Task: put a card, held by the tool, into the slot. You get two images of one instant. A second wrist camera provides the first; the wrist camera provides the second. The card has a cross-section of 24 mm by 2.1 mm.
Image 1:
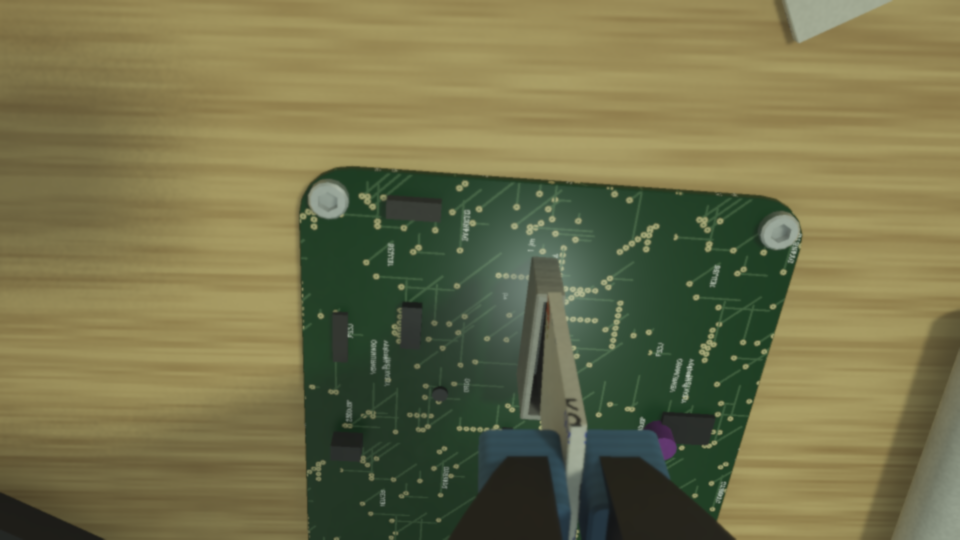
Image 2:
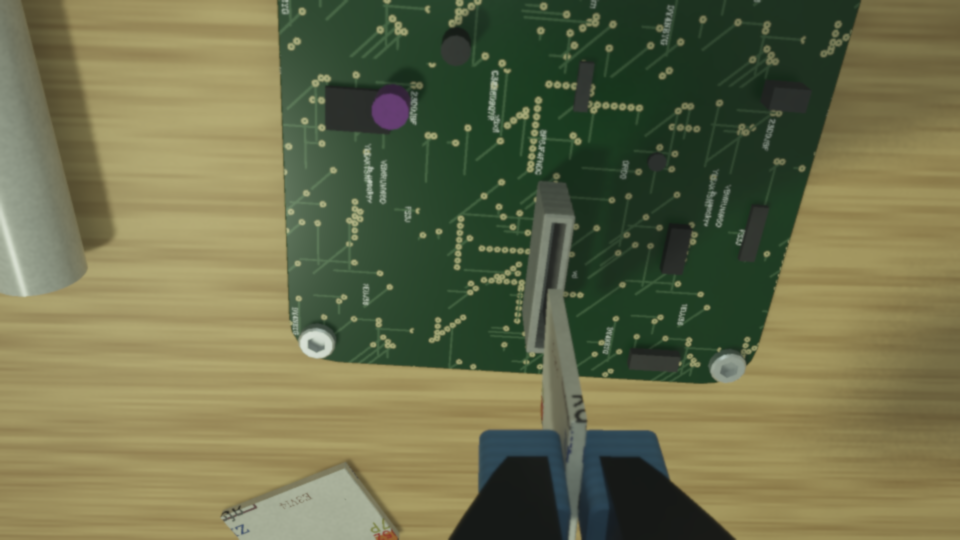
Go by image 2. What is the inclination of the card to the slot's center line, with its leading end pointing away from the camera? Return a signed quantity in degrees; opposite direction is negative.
0
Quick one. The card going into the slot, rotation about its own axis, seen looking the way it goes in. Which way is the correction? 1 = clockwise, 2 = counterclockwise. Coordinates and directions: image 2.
1
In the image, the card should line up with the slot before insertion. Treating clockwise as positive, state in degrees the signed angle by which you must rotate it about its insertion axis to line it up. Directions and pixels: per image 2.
+4°
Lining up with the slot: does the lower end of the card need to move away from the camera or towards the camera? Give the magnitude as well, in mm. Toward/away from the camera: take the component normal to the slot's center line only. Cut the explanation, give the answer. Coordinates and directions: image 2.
6.9 mm towards
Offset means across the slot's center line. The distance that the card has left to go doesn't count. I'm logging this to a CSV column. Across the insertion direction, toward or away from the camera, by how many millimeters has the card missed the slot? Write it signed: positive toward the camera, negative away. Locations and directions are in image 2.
-6.9
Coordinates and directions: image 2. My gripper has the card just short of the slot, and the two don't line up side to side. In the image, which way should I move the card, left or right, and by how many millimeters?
Right, 1.6 mm
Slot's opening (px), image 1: [542, 361]
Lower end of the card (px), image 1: [550, 355]
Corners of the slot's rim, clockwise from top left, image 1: [543, 301], [557, 302], [540, 415], [527, 415]
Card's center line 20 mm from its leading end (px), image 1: [562, 436]
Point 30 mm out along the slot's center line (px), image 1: [558, 482]
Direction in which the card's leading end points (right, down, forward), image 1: [-0.01, -0.48, 0.88]
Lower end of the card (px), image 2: [550, 352]
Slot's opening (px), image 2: [549, 288]
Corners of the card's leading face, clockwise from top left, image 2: [547, 288], [561, 288], [552, 410], [540, 410]
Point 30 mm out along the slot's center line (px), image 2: [569, 400]
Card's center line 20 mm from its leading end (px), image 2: [562, 433]
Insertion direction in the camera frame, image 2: [-0.01, -0.48, 0.88]
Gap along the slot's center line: 8.4 mm
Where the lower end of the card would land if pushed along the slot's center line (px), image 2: [546, 324]
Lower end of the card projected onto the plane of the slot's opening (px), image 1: [545, 327]
